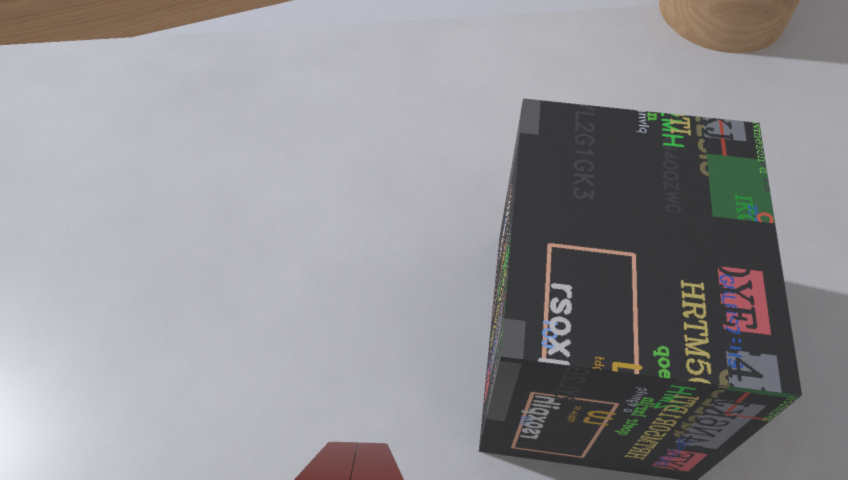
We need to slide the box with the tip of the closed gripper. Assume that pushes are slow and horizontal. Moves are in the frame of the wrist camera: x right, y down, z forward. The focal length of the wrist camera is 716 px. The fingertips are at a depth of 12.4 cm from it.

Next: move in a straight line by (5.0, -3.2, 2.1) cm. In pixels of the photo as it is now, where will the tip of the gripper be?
(616, 270)

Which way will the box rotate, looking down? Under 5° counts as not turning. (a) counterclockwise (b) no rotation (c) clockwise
a

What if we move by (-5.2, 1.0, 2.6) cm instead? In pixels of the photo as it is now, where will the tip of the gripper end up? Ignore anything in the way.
(121, 470)

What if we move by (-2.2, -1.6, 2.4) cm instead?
(261, 345)

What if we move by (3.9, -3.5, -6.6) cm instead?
(762, 272)

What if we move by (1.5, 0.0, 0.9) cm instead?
(445, 444)
